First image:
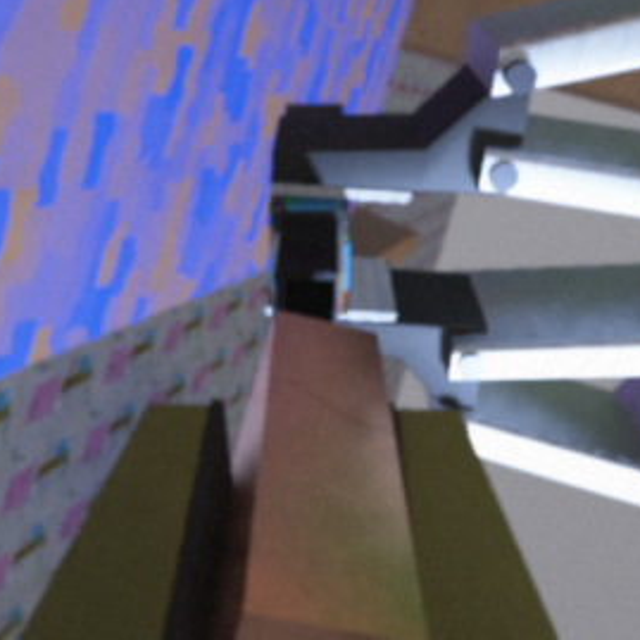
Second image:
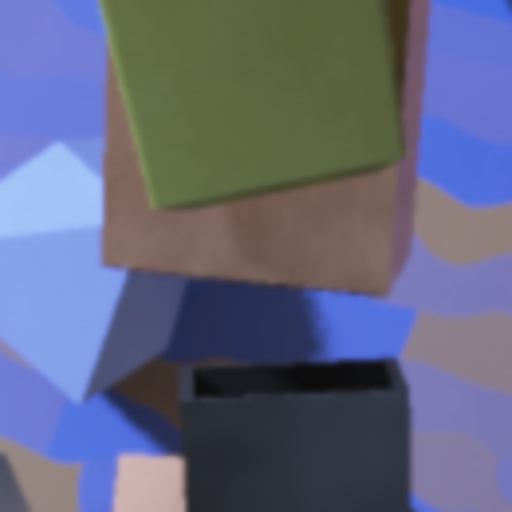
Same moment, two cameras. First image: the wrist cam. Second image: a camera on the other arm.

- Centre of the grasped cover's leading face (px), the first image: (304, 391)
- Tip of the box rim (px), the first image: (306, 324)
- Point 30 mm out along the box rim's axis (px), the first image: (294, 597)
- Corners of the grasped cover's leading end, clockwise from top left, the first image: (275, 308), (376, 331), (331, 469), (235, 449)
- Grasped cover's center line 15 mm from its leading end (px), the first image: (301, 518)
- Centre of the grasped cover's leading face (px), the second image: (260, 262)
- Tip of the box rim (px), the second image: (291, 378)
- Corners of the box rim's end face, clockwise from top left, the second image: (179, 366), (396, 356), (410, 391), (179, 402)
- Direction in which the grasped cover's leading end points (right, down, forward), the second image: [-0.06, 0.96, 0.28]
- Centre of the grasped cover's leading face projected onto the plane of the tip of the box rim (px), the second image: (265, 379)
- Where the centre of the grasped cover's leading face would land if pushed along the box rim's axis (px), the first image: (306, 336)
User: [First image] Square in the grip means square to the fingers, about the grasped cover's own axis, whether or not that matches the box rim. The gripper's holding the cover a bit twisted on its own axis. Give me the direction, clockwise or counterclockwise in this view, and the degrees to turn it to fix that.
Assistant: Counterclockwise, 14°
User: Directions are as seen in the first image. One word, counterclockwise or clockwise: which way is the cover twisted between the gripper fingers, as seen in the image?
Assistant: clockwise
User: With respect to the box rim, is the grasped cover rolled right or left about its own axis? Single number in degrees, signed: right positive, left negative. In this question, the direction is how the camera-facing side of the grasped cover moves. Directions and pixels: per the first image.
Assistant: +15
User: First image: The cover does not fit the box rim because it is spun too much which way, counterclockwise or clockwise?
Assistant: clockwise
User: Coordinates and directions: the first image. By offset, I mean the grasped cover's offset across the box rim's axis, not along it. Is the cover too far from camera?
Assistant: Yes
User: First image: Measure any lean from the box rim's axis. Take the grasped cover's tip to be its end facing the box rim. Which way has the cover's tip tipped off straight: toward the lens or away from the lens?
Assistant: Away from the lens, by 5°.
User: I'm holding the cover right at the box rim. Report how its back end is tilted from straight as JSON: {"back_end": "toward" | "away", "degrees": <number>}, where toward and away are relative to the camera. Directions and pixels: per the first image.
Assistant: {"back_end": "toward", "degrees": 5}
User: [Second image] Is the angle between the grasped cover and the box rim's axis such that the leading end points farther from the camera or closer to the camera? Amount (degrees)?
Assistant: 1° farther
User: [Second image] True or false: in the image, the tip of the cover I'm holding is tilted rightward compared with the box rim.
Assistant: False
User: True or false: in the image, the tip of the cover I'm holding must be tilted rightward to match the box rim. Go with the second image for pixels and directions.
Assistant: True
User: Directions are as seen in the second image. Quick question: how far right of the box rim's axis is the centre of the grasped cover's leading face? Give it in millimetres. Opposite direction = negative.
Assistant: -1.9
